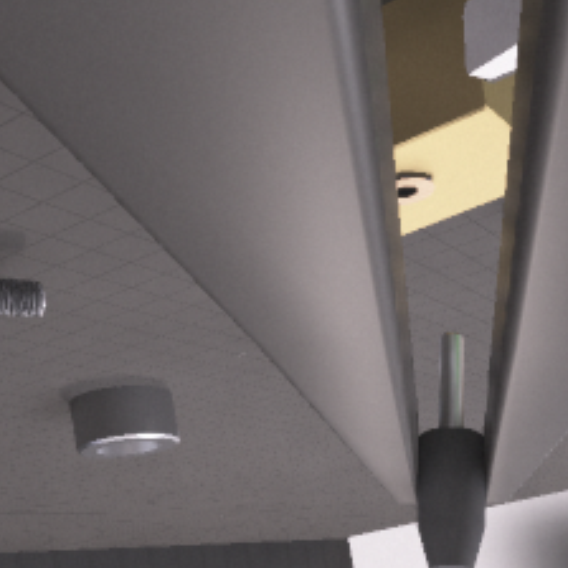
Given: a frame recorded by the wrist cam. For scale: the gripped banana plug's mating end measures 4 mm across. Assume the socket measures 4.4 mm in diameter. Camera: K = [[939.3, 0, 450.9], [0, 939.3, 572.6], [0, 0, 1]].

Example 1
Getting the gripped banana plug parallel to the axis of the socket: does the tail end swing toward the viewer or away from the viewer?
away
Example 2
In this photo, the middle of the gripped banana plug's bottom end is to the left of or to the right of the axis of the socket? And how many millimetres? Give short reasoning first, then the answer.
Tip at (451, 335), socket at (405, 191)
Gap along the axis ≈ 25.0 mm
Pushed straight in, it lands at (425, 186)
Its miss has a component of 21.0 px to the right
Scale that way ≈ 6.07 px/mm
Offset = 21.0 / 6.07 = 3.5 mm
=> 3.5 mm right
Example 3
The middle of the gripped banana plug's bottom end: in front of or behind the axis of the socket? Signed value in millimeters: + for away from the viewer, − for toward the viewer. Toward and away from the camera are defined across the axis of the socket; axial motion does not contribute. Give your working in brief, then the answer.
Tip at (451, 335), socket at (405, 191)
Gap along the axis ≈ 25.0 mm
Pushed straight in, it lands at (425, 186)
Its miss has a component of 1.2 px toward the viewer
Scale that way ≈ 2.61 px/mm
Offset = 1.2 / 2.61 = 0.5 mm
=> -0.5
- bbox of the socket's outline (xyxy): [391, 185, 418, 198]
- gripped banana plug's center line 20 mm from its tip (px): (451, 451)
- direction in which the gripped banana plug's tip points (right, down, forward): [0.00, -0.97, 0.23]
